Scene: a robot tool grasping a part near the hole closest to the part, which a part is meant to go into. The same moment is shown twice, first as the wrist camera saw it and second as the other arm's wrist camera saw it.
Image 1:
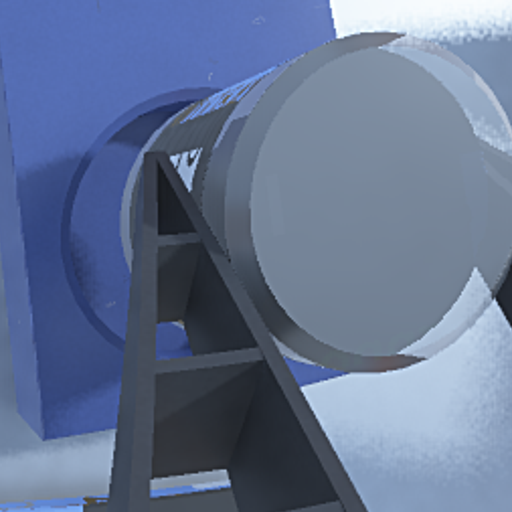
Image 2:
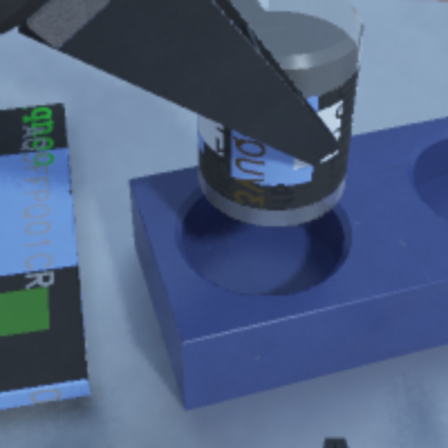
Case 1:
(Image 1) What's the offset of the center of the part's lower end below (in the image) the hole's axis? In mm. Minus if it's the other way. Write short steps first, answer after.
Leading end at [237, 216], hole at [203, 229]
Gap along the axis ≈ 16.2 mm
Pushed straight in, it lands at [202, 219]
Its miss has a component of 10.1 px up in the image
Scale that way ≈ 6.2 px/mm
Offset = 10.1 / 6.2 = 1.6 mm
Answer: -1.6

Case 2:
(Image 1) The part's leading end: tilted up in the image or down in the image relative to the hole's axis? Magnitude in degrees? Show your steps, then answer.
Leading end at [237, 216]
30 mm back along its center line: [324, 208]
If it were straight, that would be at [325, 208]
The difference has a component of 0.1 px down in the image
At about 8.43 px/mm, that's 0.1 / 8.43 = 0.0 mm
Its tail end leans asin(0.0 / 30) = 0° that way
Answer: 0°
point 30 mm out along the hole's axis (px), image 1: [274, 225]
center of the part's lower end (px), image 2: [271, 180]
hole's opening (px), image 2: [262, 228]
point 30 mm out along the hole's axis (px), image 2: [266, 138]
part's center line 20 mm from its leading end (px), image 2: [274, 116]
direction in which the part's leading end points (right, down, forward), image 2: [0.02, 0.79, 0.61]
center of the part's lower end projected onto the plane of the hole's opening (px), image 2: [268, 227]
